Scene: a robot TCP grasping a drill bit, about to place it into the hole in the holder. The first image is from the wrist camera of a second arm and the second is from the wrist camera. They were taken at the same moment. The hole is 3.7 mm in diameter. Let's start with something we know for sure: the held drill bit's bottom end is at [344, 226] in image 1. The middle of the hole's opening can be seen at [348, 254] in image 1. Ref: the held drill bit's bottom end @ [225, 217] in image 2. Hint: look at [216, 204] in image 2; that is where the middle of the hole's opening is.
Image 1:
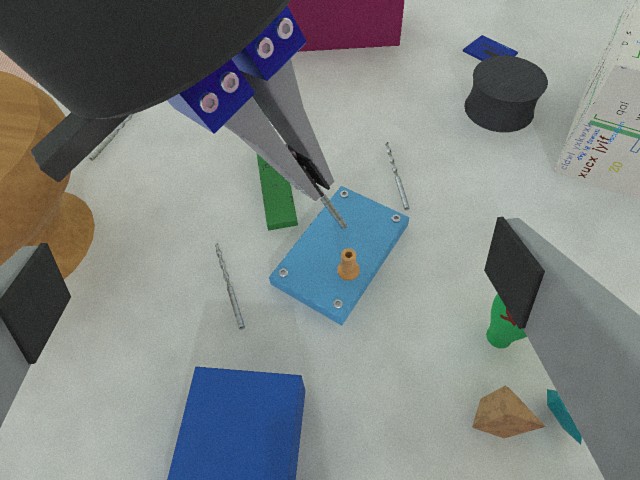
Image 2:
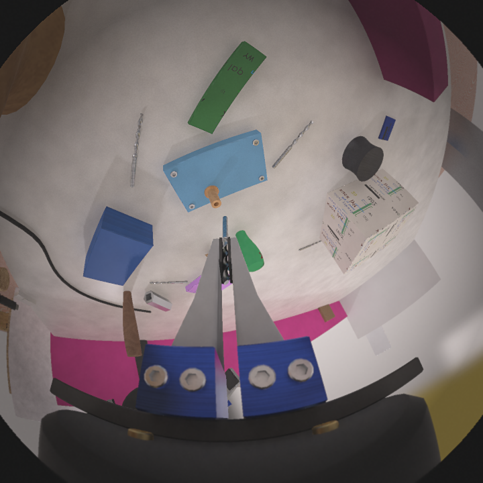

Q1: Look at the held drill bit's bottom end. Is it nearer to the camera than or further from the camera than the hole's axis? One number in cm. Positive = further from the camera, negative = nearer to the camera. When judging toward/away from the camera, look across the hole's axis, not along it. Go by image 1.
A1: 0.33

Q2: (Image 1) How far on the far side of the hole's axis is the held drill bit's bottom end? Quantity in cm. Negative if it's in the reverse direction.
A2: 0.33

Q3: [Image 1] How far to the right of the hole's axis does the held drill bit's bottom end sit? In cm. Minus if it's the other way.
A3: -0.21

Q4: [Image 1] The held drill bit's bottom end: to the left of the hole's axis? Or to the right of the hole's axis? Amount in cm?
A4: left, 0.21 cm

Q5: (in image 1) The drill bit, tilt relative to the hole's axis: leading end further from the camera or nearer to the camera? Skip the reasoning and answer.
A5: nearer

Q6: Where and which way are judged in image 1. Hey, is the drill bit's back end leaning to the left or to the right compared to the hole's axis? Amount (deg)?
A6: left, 23 degrees

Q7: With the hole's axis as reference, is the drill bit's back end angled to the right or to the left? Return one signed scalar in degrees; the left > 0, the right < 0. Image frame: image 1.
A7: 23
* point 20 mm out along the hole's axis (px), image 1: [348, 231]
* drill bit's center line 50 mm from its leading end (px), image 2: [226, 276]
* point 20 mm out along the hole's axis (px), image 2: [224, 223]
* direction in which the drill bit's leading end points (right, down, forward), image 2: [-0.08, -0.58, 0.81]
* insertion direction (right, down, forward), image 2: [-0.34, -0.75, 0.56]
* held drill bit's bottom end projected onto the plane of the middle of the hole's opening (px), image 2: [217, 199]
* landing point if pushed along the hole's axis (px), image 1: [344, 248]

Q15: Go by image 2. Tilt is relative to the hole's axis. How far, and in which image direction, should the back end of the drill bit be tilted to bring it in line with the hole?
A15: 10° to the right

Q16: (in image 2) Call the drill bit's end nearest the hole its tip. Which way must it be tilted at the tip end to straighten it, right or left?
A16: left
